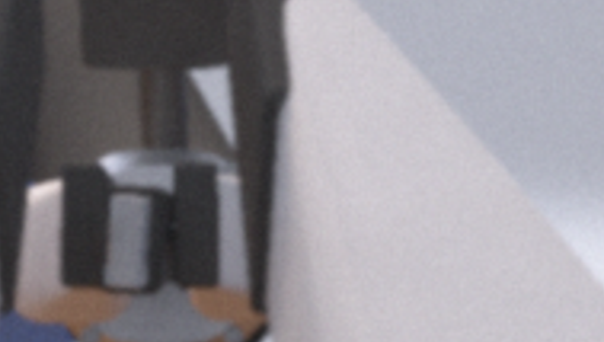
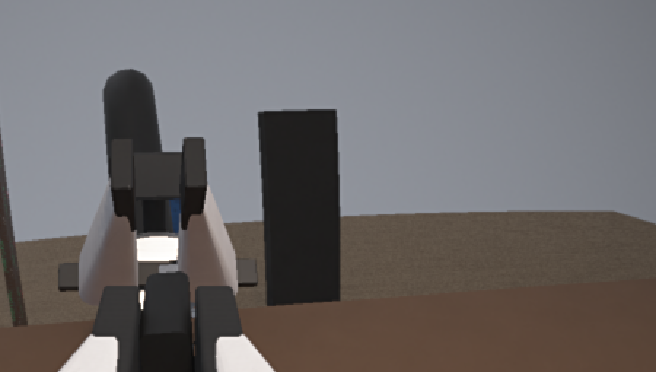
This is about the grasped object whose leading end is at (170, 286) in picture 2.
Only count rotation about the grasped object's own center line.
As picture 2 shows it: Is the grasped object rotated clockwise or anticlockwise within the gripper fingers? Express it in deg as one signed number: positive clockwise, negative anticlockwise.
-5

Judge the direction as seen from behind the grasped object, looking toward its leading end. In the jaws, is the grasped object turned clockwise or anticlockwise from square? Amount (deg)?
Anticlockwise, 5 degrees

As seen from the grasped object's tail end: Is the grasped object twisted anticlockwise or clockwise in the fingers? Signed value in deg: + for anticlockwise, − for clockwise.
5

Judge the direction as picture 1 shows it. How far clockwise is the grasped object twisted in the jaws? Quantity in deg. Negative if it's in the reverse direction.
5
